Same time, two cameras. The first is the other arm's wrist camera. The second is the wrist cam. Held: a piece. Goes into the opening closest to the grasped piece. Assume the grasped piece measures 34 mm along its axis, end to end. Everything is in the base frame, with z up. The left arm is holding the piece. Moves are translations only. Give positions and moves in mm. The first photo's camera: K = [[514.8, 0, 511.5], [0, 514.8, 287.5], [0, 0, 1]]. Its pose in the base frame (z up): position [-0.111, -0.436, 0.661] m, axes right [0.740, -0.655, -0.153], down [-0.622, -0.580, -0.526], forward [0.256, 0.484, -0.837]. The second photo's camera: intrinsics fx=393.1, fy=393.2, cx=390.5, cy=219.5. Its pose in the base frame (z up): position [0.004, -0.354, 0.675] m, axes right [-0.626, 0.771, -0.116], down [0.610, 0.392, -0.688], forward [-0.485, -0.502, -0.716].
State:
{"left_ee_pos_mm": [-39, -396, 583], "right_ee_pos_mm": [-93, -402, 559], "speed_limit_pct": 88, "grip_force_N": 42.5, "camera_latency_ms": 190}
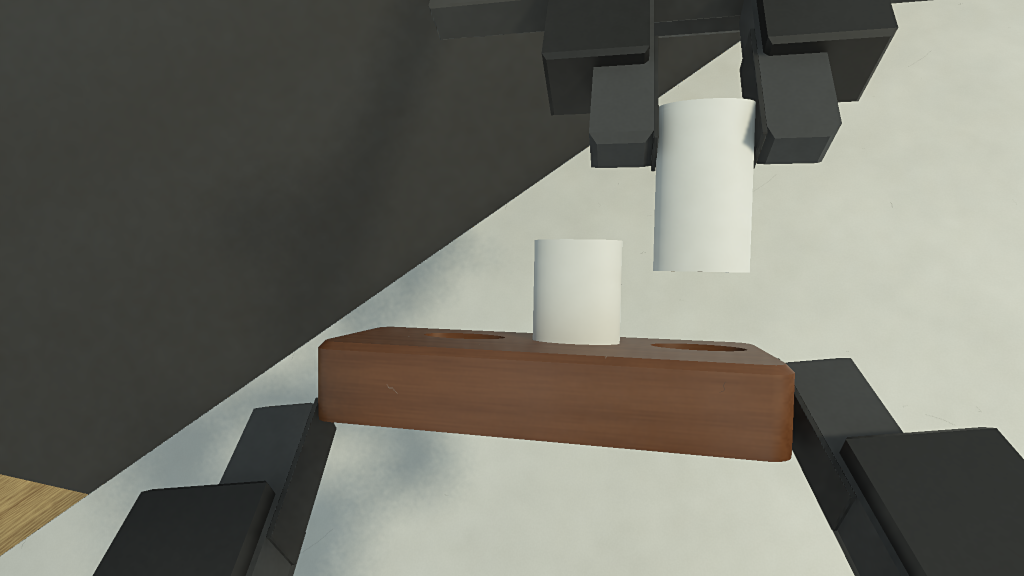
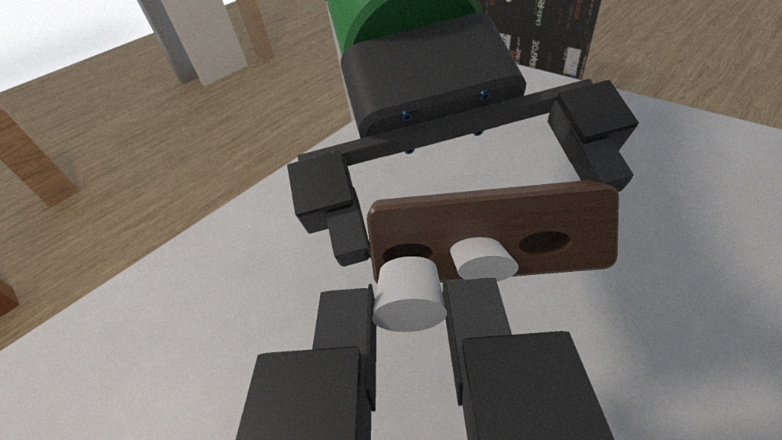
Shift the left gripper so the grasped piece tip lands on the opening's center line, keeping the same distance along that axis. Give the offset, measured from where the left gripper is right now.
[0, 0, 0]
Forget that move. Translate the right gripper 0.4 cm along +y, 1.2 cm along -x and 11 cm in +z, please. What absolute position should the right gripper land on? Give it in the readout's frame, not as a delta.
[-105, -398, 669]
